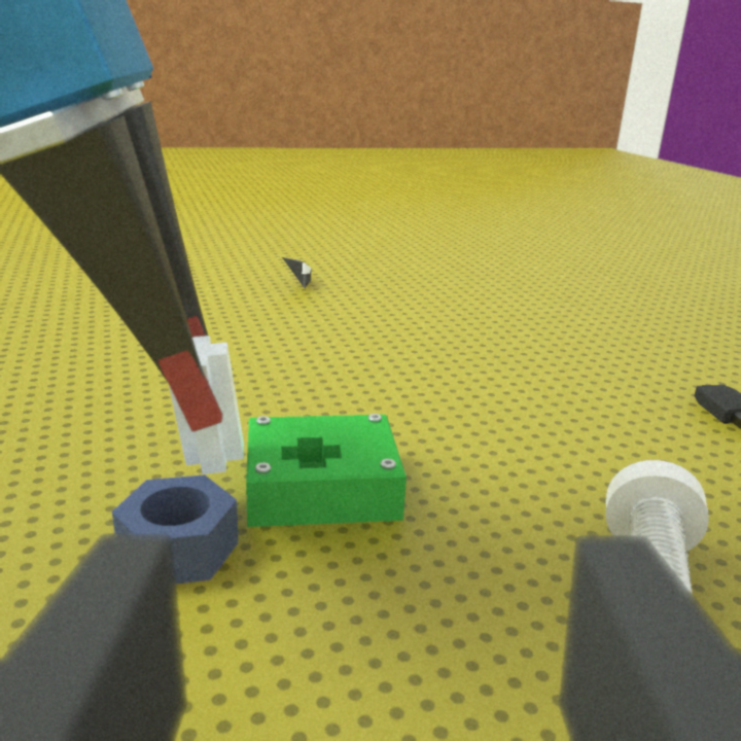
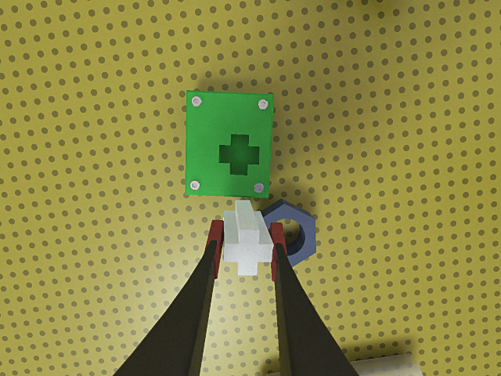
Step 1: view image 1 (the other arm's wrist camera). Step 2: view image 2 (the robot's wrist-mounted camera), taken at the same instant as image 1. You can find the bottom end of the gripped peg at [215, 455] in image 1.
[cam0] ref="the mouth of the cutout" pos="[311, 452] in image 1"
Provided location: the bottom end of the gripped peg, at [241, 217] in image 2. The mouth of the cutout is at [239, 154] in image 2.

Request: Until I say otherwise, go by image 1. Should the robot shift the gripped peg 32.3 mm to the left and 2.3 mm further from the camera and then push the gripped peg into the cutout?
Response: Not yet. That move goes the wrong way. Tilt the gripped peg's tail end 6° to the right and 6° further from the camera, pivoting on its tip. Shift the gripped peg 32.3 mm to the right and 2.3 mm further from the camera. Then push it straight in.
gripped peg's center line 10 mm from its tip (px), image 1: [211, 431]
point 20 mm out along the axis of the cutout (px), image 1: [311, 400]
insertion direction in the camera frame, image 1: [-0.04, 0.91, 0.41]
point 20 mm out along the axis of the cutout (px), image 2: [237, 155]
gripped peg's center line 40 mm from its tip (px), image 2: [248, 252]
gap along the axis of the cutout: 1.5 mm
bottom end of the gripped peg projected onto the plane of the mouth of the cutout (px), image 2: [241, 216]
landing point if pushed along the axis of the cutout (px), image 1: [215, 459]
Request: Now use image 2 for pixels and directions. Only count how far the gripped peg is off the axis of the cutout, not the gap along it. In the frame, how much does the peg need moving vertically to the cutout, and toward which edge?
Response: 32.4 mm, toward the top edge
